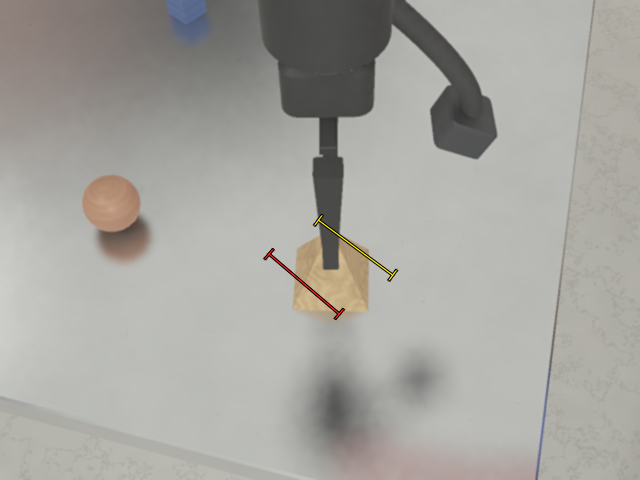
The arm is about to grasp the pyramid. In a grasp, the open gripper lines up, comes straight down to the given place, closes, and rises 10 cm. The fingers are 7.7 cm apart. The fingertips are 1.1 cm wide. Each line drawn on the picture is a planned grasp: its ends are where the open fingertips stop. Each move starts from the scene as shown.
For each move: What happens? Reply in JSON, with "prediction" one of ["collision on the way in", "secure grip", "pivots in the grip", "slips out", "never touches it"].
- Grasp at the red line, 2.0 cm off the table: {"prediction": "slips out"}
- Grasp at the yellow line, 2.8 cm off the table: {"prediction": "slips out"}
